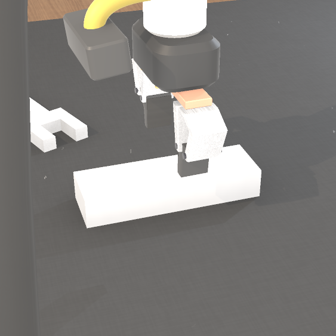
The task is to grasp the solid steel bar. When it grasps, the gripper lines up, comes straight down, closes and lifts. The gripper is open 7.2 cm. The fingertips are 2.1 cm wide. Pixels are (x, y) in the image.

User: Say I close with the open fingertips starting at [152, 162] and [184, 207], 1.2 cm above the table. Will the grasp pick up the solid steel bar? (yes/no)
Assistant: yes
